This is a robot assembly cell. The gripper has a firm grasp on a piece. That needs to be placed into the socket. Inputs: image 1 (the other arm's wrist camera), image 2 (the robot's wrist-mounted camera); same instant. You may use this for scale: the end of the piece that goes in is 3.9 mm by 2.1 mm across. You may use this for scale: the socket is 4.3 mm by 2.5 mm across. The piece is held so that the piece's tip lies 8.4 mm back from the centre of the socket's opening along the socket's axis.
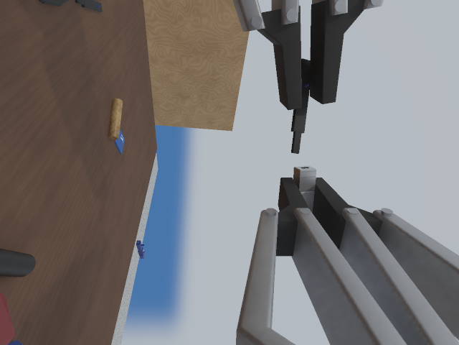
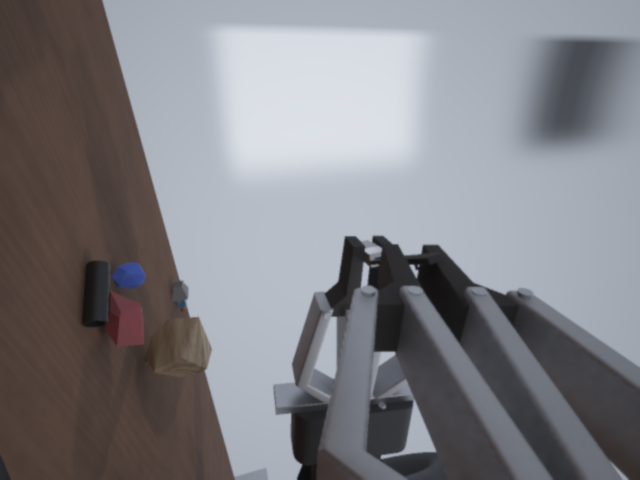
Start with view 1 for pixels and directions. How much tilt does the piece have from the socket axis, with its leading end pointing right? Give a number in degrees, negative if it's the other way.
-4
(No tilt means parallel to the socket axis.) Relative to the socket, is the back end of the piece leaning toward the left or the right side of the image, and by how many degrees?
Toward the right side, 4 degrees
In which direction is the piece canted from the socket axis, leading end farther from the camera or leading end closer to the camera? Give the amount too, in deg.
17 deg closer
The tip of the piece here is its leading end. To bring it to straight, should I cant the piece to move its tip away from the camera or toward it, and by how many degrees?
Tip away from the camera, 17°
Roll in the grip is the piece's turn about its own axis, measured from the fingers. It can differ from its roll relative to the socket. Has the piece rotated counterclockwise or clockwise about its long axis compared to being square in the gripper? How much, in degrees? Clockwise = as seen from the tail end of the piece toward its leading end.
Hard to tell from this view: probably between 3 deg counterclockwise and 37 deg counterclockwise. I'd look again from closer, or from another side.
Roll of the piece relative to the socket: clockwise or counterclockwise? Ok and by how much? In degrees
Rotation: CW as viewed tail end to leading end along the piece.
Unclear from this view: probably between 13 deg clockwise and 20 deg counterclockwise. I'd look again from closer, or from another side.
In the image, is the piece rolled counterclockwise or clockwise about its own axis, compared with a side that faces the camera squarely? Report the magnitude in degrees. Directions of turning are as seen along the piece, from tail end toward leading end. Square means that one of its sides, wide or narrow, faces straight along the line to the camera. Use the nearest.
Hard to tell from this view: somewhere between 14 deg counterclockwise and 78 deg counterclockwise. I'd look again from closer, or from another side.
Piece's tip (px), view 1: [295, 153]
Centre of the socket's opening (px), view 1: [304, 167]
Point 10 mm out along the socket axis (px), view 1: [306, 150]
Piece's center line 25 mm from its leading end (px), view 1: [300, 108]
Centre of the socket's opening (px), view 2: [378, 259]
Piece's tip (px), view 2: [373, 261]
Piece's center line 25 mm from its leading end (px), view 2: [398, 260]
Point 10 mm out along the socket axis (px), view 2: [384, 263]
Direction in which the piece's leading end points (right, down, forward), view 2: [-0.30, 0.07, 0.95]
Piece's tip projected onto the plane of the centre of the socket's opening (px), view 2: [368, 258]
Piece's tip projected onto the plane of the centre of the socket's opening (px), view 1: [294, 167]
